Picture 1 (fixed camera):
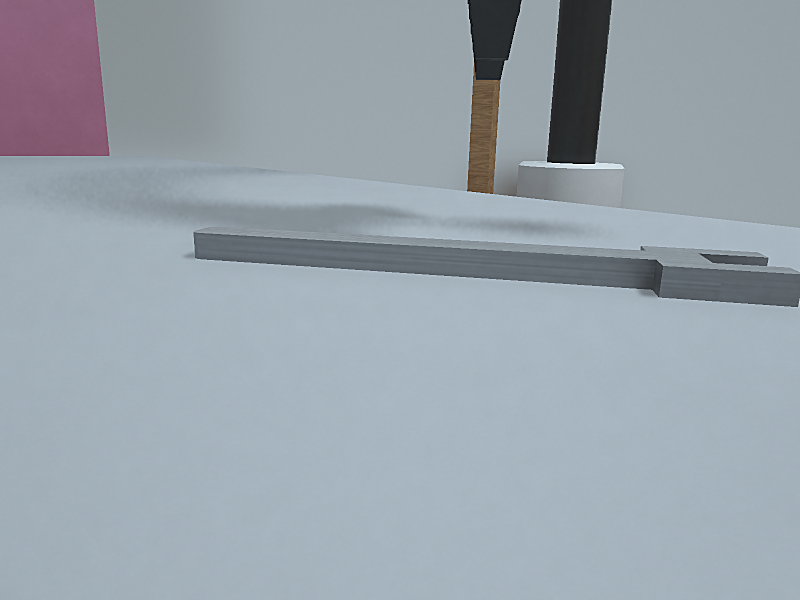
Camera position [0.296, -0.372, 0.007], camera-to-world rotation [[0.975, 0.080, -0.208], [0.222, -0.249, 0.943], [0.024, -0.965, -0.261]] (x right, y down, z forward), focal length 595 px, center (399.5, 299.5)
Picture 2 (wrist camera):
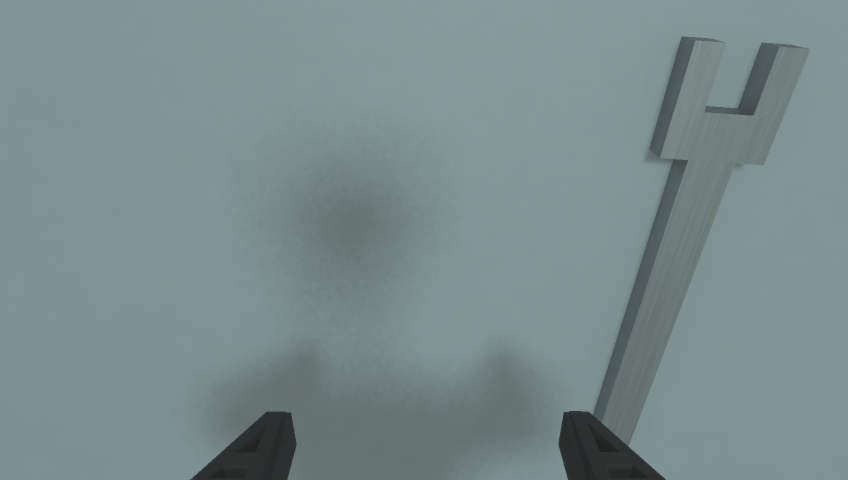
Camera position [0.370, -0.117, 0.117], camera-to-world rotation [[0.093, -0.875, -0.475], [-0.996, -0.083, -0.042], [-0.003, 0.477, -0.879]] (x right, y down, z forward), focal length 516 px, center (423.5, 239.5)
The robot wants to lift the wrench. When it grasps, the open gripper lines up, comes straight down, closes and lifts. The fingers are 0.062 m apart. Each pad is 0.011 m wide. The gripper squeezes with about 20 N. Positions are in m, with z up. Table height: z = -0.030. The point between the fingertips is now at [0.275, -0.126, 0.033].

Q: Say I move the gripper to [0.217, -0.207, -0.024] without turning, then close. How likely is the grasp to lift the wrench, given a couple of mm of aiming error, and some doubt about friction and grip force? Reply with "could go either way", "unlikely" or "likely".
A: could go either way
